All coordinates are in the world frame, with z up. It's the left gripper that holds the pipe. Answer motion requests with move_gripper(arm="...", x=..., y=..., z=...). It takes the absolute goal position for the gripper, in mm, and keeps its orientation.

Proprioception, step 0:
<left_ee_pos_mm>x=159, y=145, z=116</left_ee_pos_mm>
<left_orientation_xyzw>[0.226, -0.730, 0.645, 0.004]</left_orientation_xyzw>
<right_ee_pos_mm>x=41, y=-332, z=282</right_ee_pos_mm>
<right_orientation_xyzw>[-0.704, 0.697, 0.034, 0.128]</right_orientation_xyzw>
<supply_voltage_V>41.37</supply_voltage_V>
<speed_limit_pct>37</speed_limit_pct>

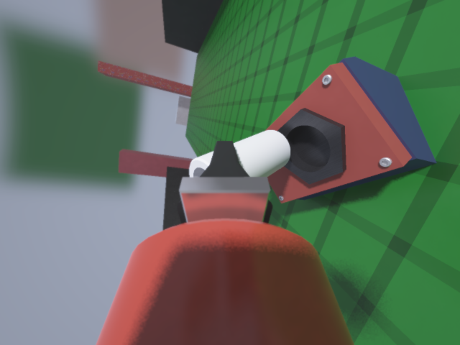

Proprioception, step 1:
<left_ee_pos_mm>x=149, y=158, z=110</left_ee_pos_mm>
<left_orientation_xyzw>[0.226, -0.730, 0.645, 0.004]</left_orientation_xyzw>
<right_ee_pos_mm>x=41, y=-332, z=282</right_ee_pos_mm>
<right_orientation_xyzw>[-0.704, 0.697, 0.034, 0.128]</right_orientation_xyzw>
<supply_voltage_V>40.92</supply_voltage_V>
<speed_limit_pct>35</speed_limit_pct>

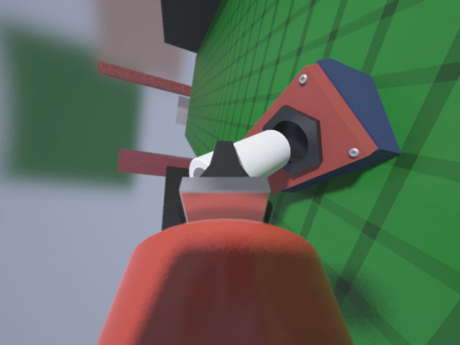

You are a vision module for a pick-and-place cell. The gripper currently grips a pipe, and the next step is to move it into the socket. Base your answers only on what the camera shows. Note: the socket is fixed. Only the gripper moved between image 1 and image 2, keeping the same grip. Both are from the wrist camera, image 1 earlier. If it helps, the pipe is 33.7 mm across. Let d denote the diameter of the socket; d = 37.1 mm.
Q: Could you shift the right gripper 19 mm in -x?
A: move_gripper(arm="right", x=22, y=-332, z=282)
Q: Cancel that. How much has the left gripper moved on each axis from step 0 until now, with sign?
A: x=-10, y=13, z=-6
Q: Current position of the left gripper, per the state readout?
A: x=149, y=158, z=110
